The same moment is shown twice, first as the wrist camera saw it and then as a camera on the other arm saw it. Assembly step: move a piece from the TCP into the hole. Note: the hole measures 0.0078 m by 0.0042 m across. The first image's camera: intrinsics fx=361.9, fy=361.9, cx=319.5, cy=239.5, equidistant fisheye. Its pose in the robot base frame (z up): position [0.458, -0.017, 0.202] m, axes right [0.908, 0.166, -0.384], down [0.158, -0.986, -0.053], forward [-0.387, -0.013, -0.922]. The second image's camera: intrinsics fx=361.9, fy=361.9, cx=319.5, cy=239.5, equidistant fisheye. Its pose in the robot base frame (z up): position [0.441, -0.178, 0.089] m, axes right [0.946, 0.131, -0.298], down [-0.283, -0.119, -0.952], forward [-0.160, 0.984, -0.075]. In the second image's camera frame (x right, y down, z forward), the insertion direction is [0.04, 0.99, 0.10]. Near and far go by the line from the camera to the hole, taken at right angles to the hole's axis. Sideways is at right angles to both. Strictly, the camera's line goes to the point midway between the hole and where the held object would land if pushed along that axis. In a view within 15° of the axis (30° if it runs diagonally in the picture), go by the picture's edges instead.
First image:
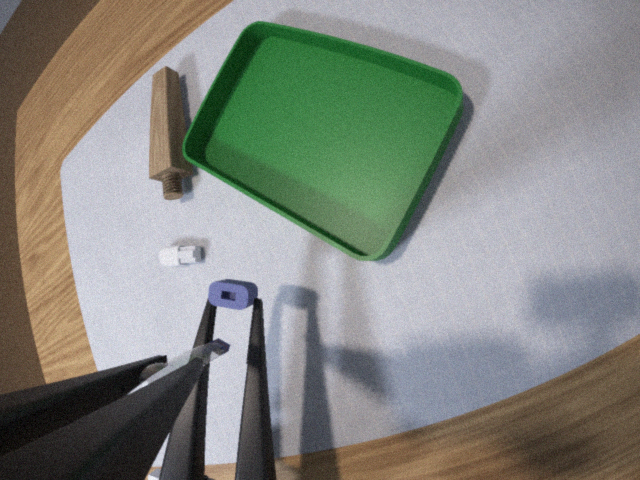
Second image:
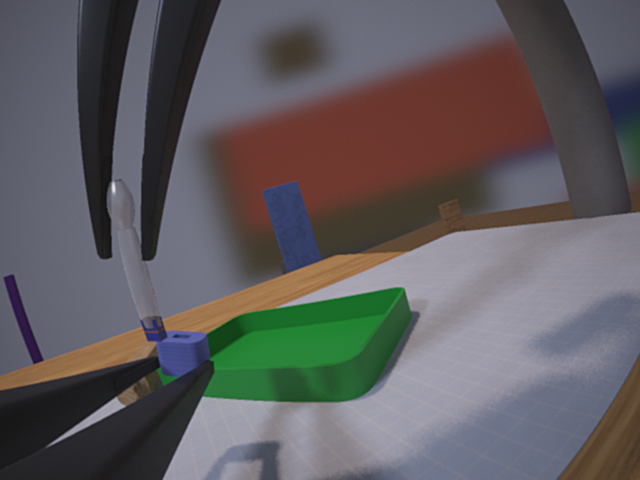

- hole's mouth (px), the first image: (228, 295)
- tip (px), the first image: (223, 344)
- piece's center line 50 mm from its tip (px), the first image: (154, 377)
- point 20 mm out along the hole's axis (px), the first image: (211, 301)
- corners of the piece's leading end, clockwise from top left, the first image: (218, 337), (230, 344), (228, 351), (216, 344)
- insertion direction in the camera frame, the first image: [0.13, 0.02, 0.99]
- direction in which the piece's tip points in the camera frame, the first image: [0.30, -0.01, 0.96]
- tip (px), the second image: (157, 339)
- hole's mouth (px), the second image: (181, 336)
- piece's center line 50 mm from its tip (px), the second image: (119, 198)
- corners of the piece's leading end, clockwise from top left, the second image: (147, 341), (154, 337), (168, 337), (161, 341)
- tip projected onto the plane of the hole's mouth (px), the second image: (160, 358)
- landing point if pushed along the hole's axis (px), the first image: (229, 340)

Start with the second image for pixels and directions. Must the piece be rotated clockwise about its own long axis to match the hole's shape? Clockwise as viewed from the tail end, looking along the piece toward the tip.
no

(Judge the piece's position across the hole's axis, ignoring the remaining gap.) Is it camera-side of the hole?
Yes.

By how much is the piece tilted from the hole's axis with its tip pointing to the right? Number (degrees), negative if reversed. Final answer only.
9

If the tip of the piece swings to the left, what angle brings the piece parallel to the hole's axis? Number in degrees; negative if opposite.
9

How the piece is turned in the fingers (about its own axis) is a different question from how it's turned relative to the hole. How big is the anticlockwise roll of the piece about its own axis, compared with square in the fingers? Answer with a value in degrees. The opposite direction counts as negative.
-23

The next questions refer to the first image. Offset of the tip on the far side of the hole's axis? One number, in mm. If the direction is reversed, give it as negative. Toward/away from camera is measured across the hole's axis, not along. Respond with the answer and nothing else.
11.0

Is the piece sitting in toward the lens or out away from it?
out
